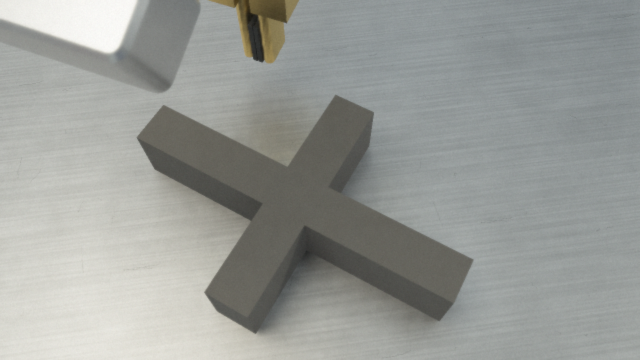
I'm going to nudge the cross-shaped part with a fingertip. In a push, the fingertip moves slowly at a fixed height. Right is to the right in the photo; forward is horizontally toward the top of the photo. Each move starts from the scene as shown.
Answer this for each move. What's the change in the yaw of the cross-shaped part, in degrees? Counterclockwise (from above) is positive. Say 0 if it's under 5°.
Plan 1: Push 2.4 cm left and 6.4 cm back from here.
21
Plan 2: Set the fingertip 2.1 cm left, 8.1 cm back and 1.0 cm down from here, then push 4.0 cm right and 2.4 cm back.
30
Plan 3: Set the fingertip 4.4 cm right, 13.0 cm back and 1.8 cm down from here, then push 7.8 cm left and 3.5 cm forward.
-41
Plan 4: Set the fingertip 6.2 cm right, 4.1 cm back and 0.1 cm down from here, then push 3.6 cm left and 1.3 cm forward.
23
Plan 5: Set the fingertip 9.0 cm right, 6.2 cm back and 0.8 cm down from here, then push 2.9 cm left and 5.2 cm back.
-21
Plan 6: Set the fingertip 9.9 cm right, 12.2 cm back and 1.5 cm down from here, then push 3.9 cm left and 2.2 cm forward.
0
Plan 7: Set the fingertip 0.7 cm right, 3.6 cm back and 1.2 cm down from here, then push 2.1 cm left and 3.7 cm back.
25
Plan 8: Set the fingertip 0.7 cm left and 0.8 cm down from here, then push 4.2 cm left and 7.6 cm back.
35
